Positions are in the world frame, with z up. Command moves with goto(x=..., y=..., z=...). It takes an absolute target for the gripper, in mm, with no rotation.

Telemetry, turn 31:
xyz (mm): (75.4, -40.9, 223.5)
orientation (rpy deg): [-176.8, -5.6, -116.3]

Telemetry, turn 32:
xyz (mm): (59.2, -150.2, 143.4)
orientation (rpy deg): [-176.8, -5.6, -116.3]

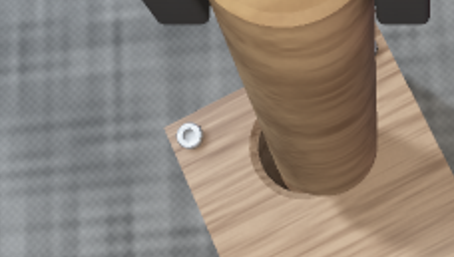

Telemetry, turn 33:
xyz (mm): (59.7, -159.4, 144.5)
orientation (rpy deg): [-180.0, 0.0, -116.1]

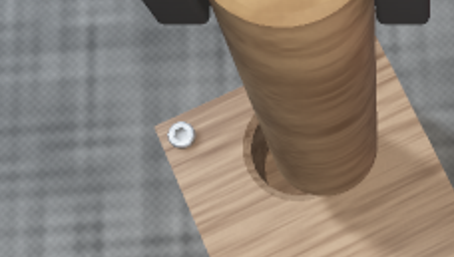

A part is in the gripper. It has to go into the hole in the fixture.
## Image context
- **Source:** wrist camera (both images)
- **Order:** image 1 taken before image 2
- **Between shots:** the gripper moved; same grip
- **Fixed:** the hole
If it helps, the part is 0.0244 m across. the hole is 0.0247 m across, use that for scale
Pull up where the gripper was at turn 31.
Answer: (75.4, -40.9, 223.5)
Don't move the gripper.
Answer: goto(x=59.7, y=-159.4, z=144.5)
